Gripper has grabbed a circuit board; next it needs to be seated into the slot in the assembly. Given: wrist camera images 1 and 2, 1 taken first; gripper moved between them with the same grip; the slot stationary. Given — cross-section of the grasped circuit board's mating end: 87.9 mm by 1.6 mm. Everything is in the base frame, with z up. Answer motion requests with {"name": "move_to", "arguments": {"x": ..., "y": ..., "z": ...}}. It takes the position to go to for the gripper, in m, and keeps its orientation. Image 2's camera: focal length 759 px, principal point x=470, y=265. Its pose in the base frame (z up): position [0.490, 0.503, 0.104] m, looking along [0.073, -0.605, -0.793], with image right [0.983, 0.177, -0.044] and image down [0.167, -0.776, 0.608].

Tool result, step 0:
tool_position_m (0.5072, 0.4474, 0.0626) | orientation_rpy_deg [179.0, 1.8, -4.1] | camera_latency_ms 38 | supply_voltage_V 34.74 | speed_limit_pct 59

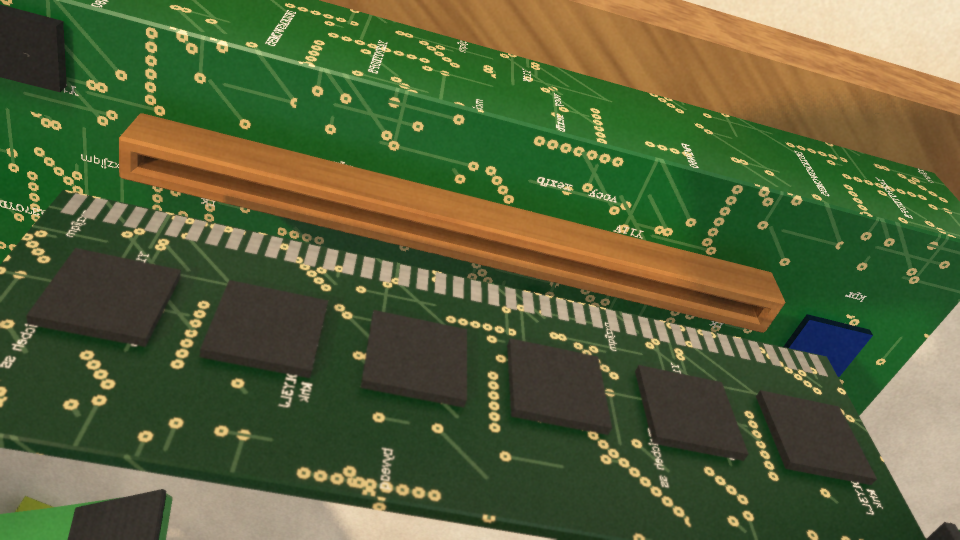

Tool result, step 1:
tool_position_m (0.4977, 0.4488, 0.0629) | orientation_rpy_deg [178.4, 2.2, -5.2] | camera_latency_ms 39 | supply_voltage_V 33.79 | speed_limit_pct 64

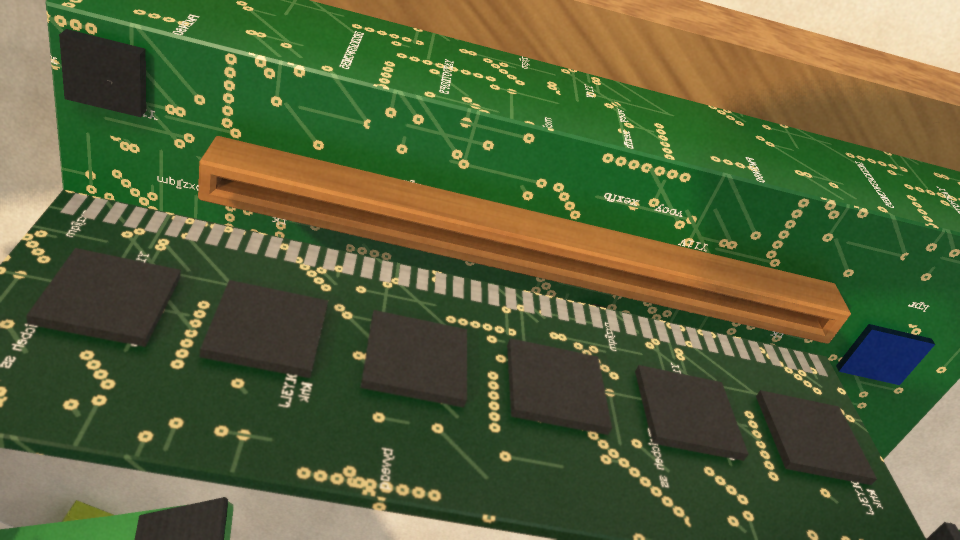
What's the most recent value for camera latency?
39 ms
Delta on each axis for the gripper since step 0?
(-0.0095, 0.0014, 0.0003)
